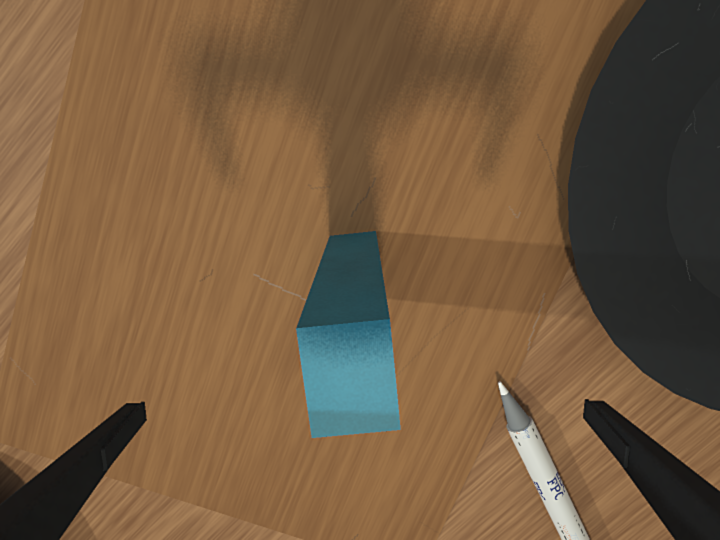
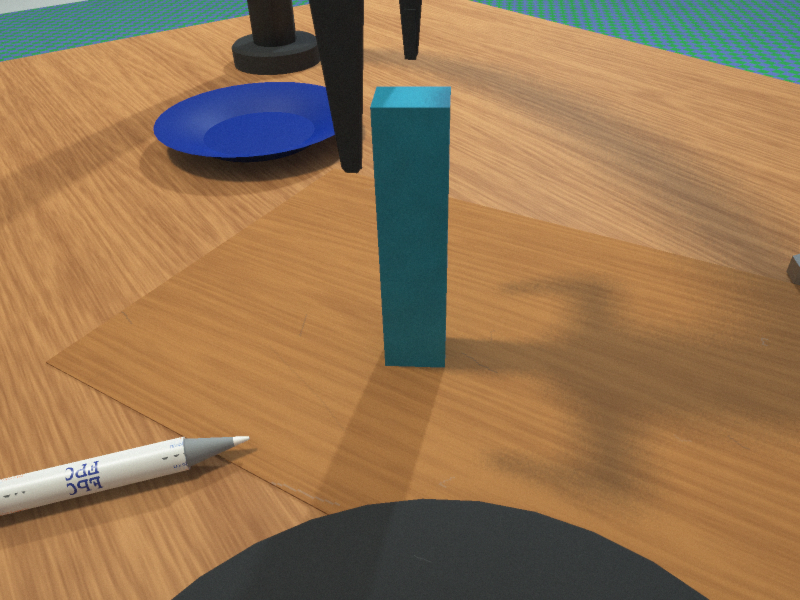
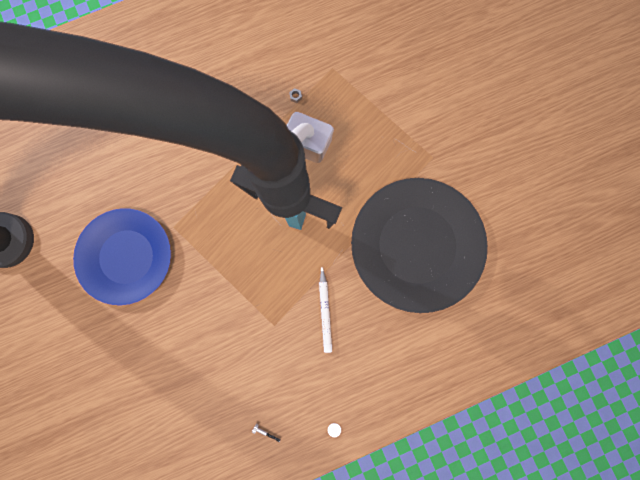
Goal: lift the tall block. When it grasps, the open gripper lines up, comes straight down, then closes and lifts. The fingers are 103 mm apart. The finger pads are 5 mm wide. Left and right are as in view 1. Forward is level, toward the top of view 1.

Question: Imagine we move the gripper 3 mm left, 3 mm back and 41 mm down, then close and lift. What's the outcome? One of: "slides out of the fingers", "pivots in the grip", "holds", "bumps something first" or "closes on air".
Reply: holds

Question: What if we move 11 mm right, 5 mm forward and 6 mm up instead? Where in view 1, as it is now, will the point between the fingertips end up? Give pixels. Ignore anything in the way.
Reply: (414, 400)

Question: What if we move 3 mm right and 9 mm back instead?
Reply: (377, 442)

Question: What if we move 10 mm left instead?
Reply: (320, 409)

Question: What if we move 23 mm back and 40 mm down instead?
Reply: (363, 413)

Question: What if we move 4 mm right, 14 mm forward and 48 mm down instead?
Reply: (376, 294)

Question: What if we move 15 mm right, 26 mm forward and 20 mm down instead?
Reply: (422, 281)
